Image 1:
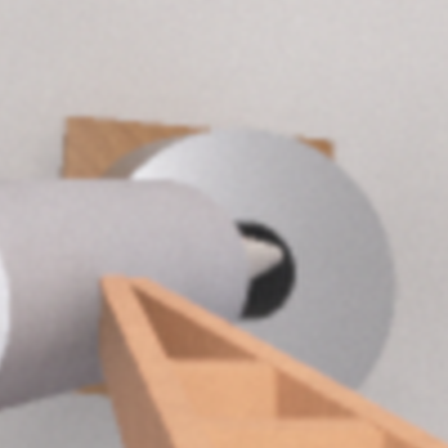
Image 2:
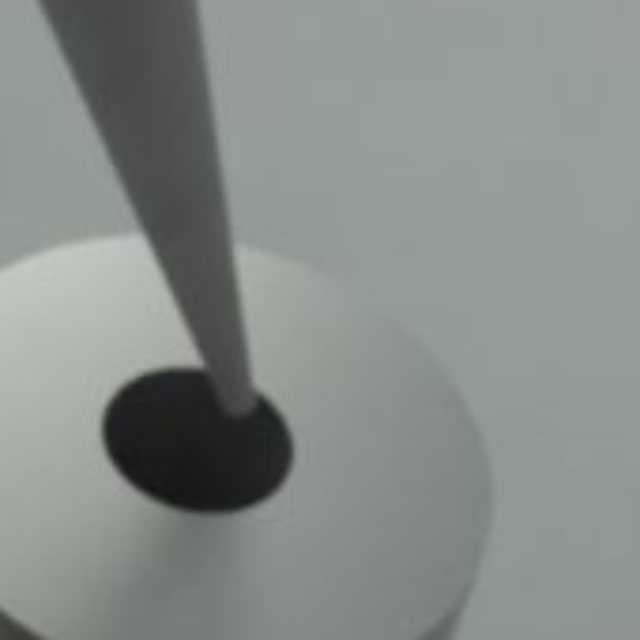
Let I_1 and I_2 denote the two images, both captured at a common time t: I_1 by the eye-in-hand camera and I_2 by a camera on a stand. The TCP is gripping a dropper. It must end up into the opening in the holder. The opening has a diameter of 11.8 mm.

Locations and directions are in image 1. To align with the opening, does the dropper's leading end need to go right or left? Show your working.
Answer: Tip at (273, 254), opening at (246, 270)
Gap along the axis ≈ 0.5 mm
Pushed straight in, it lands at (273, 254)
Its miss has a component of 27.2 px right
Scale that way ≈ 8.26 px/mm
Offset = 27.2 / 8.26 = 3.3 mm
=> left
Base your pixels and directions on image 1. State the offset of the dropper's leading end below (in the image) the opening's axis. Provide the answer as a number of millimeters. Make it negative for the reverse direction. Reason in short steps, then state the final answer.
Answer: Tip at (273, 254), opening at (246, 270)
Gap along the axis ≈ 0.5 mm
Pushed straight in, it lands at (273, 254)
Its miss has a component of 16.4 px up in the image
Scale that way ≈ 8.49 px/mm
Offset = 16.4 / 8.49 = 1.9 mm
=> -1.9
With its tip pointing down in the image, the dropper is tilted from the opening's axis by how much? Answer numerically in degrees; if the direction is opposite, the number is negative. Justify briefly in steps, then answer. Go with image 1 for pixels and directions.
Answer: Tip at (273, 254)
50 mm back along its center line: (166, 268)
If it were straight, that would be at (350, 270)
The difference has a component of 0.2 px up in the image
At about 10.25 px/mm, that's 0.2 / 10.25 = 0.0 mm
Its tail end leans asin(0.0 / 50) = 0° that way
=> 0
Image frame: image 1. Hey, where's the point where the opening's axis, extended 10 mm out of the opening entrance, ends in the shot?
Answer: (258, 274)
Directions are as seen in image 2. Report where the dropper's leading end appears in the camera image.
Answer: (239, 402)
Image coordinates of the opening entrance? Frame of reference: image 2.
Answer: (198, 439)
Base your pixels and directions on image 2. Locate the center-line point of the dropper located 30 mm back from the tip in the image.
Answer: (145, 84)
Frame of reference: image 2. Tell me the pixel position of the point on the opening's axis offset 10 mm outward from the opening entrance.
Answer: (226, 326)
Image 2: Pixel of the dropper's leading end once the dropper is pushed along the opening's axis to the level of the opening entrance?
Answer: (237, 408)
